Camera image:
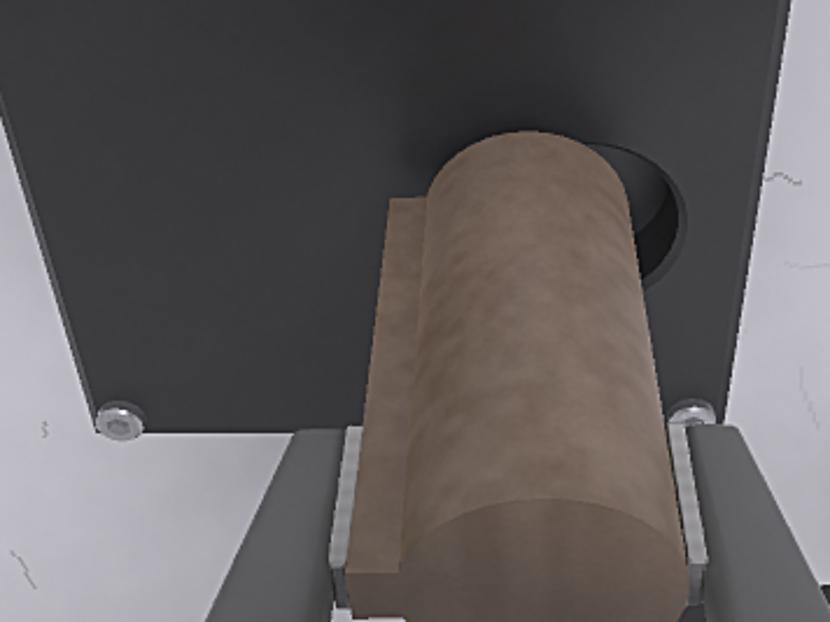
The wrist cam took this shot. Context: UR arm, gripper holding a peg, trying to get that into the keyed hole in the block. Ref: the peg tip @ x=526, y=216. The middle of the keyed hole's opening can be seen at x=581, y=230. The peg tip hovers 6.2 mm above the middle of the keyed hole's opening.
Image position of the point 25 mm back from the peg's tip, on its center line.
x=532, y=368
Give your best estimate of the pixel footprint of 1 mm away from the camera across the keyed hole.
6.2
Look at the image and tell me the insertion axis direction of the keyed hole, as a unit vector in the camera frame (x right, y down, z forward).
[0.00, -0.58, 0.82]
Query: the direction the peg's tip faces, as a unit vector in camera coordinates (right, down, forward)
[0.00, -0.58, 0.82]
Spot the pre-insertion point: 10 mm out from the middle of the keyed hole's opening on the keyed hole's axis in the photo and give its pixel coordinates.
x=586, y=282
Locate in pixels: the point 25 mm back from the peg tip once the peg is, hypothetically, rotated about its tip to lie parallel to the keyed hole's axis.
x=531, y=368
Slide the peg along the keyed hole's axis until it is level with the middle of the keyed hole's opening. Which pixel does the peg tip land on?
x=525, y=185
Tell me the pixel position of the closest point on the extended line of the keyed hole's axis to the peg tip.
x=584, y=261
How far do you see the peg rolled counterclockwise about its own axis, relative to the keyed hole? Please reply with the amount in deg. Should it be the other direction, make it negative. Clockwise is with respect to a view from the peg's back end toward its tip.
1
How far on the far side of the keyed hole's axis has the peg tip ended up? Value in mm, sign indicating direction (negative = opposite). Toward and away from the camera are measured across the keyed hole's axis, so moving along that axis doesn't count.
-7.5
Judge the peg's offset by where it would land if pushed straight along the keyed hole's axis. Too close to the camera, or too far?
Too close.
